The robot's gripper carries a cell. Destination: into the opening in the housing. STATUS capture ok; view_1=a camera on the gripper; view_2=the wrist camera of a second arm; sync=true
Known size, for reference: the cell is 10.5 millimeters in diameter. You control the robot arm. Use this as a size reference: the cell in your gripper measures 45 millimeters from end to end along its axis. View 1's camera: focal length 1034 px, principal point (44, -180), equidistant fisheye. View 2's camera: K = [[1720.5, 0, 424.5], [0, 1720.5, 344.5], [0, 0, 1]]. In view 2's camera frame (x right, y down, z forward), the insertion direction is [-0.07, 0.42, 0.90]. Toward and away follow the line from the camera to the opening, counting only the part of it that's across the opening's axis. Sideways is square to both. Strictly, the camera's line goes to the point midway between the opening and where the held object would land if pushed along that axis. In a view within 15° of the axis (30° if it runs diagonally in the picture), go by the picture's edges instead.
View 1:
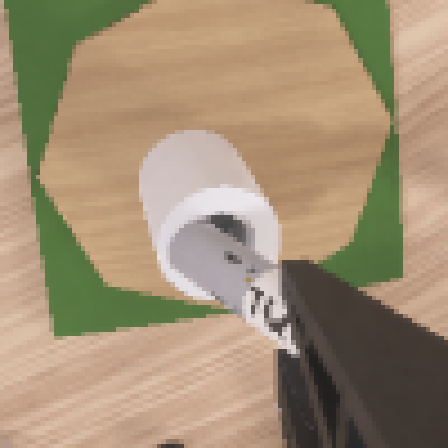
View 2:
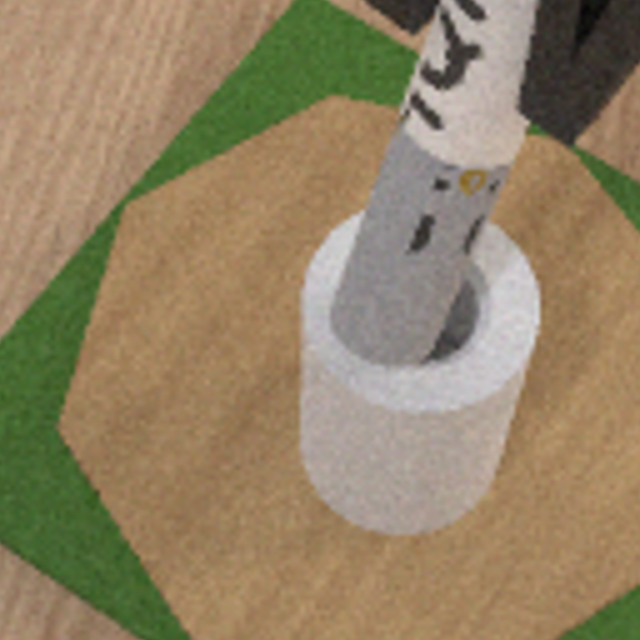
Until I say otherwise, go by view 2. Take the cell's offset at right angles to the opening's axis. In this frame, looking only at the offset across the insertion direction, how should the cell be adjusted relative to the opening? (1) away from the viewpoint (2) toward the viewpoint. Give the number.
1
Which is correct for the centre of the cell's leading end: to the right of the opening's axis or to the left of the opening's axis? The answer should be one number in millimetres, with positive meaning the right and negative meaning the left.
-3
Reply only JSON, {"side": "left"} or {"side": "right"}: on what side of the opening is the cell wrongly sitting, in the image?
{"side": "left"}
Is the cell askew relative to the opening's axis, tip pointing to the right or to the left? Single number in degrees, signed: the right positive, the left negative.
-10
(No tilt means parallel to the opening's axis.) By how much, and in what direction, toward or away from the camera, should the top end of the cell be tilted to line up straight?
18° toward the camera
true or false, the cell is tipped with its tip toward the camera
true
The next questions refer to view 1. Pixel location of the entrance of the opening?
(219, 244)
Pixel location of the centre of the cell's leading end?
(192, 246)
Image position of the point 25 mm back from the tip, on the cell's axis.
(267, 296)
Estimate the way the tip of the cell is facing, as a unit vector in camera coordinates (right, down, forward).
[-0.36, 0.02, 0.93]
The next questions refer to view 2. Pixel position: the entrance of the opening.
(421, 302)
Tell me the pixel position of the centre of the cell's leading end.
(381, 327)
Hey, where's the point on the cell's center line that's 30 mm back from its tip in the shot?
(476, 89)
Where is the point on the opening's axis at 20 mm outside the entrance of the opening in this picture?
(437, 199)
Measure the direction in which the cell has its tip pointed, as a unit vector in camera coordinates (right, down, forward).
[-0.28, 0.65, 0.71]
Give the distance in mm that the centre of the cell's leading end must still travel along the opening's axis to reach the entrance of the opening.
2 mm
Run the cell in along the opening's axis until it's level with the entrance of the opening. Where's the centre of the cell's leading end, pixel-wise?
(380, 335)
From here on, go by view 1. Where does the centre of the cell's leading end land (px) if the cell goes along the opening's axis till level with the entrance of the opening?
(190, 242)
